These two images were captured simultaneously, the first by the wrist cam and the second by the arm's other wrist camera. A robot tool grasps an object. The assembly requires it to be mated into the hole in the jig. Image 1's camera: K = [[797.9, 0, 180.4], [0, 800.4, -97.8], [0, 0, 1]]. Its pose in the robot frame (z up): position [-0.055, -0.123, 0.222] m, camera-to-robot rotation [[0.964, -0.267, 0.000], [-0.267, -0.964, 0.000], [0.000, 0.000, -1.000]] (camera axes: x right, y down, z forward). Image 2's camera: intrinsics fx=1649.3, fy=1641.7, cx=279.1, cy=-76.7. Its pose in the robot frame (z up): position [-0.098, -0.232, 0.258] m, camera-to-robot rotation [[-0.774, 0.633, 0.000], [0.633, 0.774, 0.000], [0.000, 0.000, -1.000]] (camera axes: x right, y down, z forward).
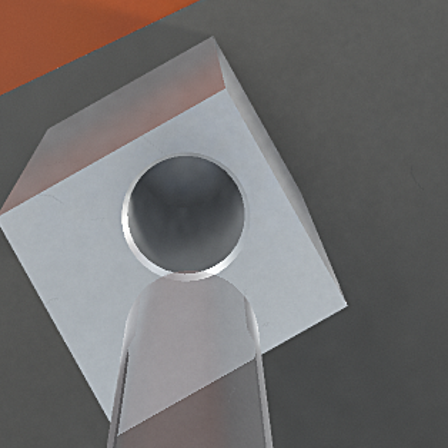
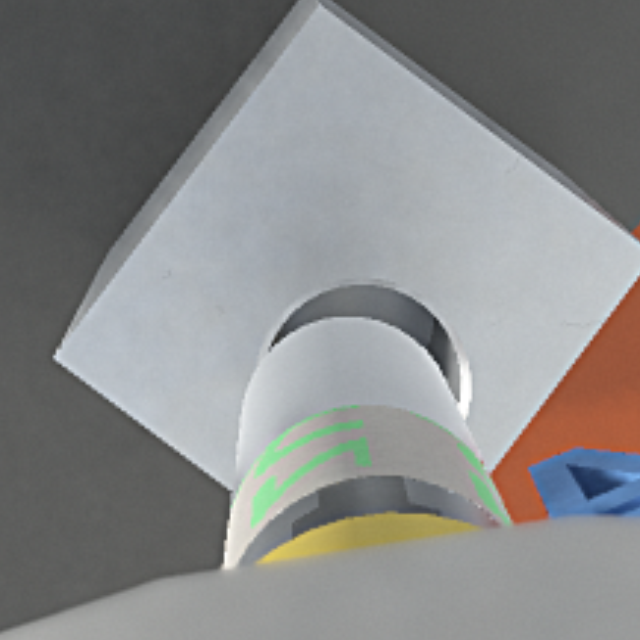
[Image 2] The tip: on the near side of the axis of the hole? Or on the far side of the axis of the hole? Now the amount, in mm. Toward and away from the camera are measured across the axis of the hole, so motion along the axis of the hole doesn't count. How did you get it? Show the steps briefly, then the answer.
Image 2: tip at [347, 422], hole at [362, 385]
Image 1: tip at [191, 331], hole at [186, 216]
Let g be the gap along the axis, d the offset away from image 2's camera, and s the offset to the right in image 2
s ≈ -2.2 mm
In image 2 it looks 3.2 mm out along the axis: 0.27 g + 0.96 d + 0.02 s = 3.2
In image 1 it looks 17.1 mm out along the axis: 0.37 g - 0.9 d - 0.25 s = 17.1
Solving: g = 31.4 mm, d = -5.5 mm
Answer: near side, 5.5 mm
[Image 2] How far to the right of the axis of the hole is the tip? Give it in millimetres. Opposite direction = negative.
-2.2
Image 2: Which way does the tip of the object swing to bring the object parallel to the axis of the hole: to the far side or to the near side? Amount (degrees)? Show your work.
If it were straight, the object would be seen about 17° from end-on
It's seen about 13° from end-on
Its tail end leans 17 - 13 = 4° to the near side, so its tip points to the far side
Answer: near side, 4°
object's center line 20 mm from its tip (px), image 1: [190, 419]
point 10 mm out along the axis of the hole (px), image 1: [186, 237]
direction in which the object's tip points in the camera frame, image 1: [0.02, -0.06, 1.00]
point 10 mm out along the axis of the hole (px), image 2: [367, 410]
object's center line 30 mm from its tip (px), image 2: [361, 509]
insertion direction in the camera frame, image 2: [0.00, 0.00, 1.00]
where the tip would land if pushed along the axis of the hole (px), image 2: [336, 341]
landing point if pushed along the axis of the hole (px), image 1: [189, 246]
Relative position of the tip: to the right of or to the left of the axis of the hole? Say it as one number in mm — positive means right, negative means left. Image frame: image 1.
0.6
